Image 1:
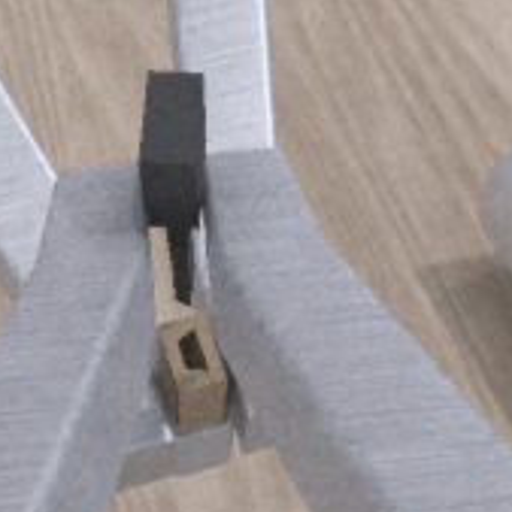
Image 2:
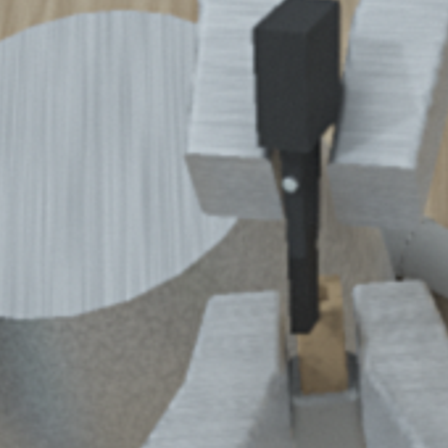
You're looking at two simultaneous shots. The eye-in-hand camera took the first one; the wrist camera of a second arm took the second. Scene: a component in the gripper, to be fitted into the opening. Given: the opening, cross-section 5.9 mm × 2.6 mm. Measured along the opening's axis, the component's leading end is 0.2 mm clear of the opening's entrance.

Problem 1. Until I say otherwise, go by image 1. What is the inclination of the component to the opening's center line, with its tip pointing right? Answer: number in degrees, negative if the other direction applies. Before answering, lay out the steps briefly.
Tip at (184, 288)
30 mm back along its center line: (174, 158)
If it were straight, that would be at (187, 161)
The difference has a component of 13.4 px left
At about 9.46 px/mm, that's 13.4 / 9.46 = 1.4 mm
Its back end leans asin(1.4 / 30) = 3° that way, so its tip points right
So: 3

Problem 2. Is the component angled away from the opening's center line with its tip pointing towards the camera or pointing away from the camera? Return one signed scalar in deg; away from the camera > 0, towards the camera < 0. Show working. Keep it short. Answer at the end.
If it were straight, the component would be seen about 26° from end-on
It's seen about 27° from end-on
Its back end leans 27 - 26 = 1° away from the camera, so its tip points towards the camera
So: -1

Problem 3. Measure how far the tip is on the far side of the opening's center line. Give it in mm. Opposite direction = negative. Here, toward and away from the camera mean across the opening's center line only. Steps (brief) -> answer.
Image 1: tip at (184, 288), opening at (191, 351)
Image 2: tip at (306, 325), opening at (317, 293)
Let g be the gap along the axis, d the offset away from image 1's camera, and s the offset to the right in image 1
s ≈ -1.1 mm
In image 1 it looks 7.4 mm out along the axis: 0.41 g + 0.91 d + 0.01 s = 7.4
In image 2 it looks -3.6 mm out along the axis: 0.88 g - 0.45 d + 0.15 s = -3.6
Solving: g = 0.2 mm, d = 8.0 mm
So: 8.0

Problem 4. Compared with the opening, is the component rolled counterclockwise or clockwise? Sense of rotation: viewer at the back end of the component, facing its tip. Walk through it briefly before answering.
Across its tip, its midline runs from (175, 288) to (193, 289)
Matched to the opening, that would run from (176, 291) to (193, 286)
So it's rolled about 22° clockwise
So: Clockwise
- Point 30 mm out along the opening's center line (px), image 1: (196, 230)
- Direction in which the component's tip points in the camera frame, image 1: [0.01, 0.56, 0.83]
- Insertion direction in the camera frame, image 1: [-0.03, 0.55, 0.83]
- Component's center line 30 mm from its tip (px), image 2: (299, 85)
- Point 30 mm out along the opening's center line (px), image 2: (300, 59)
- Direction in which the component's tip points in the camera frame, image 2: [0.00, 0.89, 0.45]
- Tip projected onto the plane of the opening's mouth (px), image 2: (306, 327)
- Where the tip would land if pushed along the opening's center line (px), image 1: (184, 289)

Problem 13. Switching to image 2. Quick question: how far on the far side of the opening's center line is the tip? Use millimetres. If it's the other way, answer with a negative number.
-8.0

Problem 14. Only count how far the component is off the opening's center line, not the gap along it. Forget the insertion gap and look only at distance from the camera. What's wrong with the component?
Too close to the camera.

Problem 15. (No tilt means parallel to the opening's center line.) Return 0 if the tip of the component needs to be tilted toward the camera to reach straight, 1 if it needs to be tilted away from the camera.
0

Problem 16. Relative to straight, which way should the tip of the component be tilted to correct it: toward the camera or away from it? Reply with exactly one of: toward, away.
toward
